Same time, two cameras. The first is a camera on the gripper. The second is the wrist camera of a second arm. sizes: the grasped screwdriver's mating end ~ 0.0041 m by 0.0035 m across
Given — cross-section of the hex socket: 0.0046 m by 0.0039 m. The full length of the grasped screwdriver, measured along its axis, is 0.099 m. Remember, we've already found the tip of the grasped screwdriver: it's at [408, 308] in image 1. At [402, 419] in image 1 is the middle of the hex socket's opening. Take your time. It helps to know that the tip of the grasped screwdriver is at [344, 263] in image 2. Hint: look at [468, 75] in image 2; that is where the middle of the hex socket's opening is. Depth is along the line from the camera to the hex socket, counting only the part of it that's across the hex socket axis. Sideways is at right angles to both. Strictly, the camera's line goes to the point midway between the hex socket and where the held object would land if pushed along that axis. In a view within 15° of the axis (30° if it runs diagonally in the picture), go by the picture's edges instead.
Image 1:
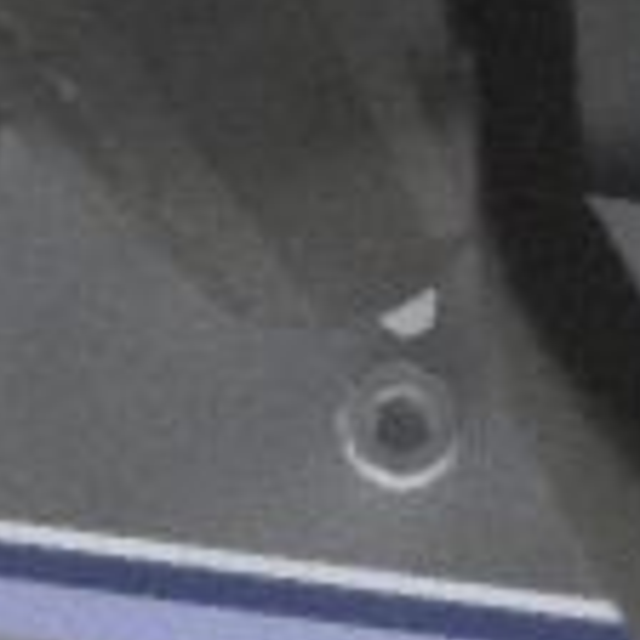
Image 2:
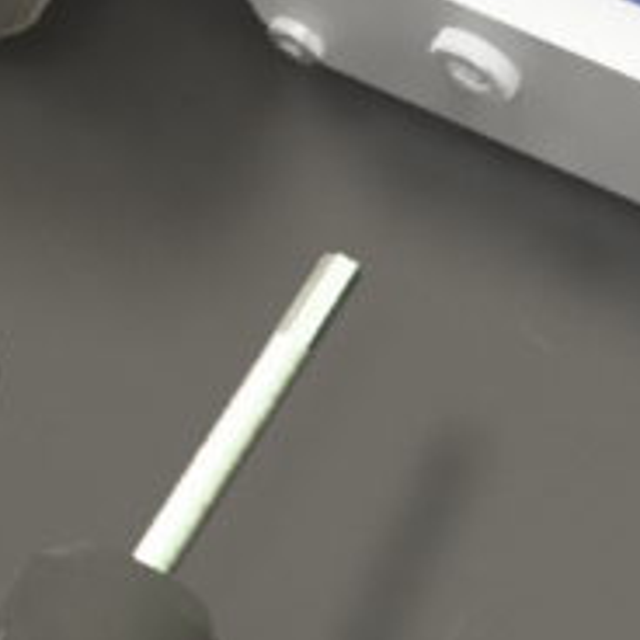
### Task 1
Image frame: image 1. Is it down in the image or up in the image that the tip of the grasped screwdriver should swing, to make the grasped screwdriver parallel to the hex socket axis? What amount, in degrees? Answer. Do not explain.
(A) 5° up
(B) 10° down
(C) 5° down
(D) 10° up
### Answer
C

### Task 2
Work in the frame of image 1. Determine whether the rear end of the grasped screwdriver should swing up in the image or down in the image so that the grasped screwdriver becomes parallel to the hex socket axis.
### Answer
up

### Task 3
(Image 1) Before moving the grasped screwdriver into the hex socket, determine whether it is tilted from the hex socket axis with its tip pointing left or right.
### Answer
right

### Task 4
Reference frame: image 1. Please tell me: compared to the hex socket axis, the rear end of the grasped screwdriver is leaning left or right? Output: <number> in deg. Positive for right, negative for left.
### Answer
-7

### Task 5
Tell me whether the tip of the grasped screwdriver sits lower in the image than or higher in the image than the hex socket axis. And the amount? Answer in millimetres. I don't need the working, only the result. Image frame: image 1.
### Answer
higher, 1.6 mm
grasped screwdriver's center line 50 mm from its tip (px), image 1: [283, 86]
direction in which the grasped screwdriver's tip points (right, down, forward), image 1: [0.14, 0.39, 0.91]
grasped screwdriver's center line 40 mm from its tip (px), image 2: [121, 615]
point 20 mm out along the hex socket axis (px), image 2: [355, 235]
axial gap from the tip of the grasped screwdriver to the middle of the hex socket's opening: 22.5 mm
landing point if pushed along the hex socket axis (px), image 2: [470, 83]
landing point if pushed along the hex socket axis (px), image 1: [407, 397]
